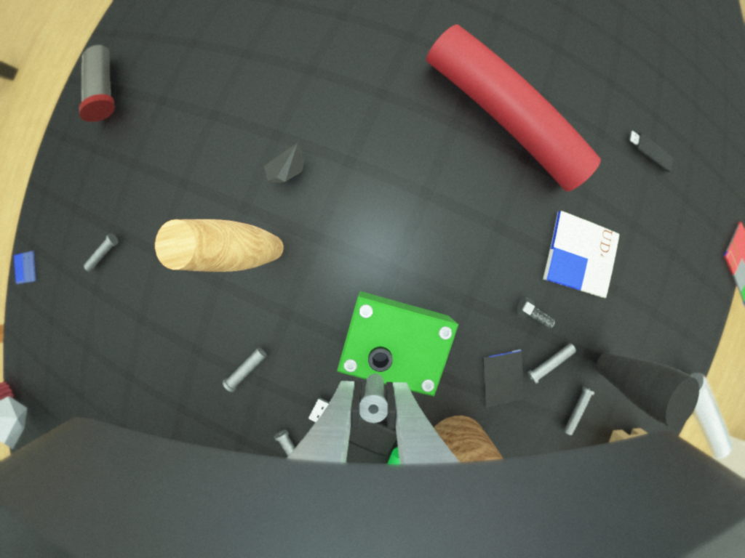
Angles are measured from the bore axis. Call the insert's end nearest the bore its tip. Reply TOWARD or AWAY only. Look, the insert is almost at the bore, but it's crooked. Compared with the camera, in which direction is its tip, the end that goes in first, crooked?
AWAY

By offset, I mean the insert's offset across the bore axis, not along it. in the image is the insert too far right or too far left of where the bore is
too far left
